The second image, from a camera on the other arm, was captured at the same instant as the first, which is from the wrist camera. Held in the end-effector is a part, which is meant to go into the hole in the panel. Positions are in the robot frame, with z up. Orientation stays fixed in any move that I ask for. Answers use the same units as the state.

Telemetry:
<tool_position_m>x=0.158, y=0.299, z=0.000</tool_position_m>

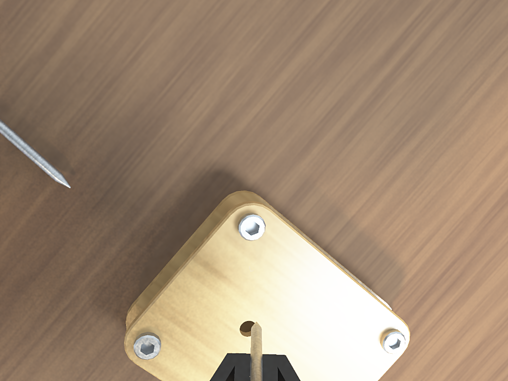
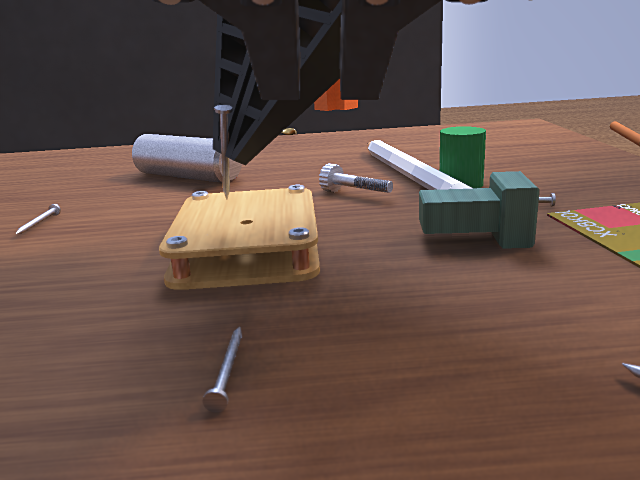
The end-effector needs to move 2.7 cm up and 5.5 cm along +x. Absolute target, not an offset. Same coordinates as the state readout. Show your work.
Now at x=0.158, y=0.299, z=0.000
Move by x=0.055, y=0.000, z=0.027
x: 0.158 + 0.055 = 0.213
y: 0.299 + 0.000 = 0.299
z: 0.000 + 0.027 = 0.027
Answer: x=0.213, y=0.299, z=0.027
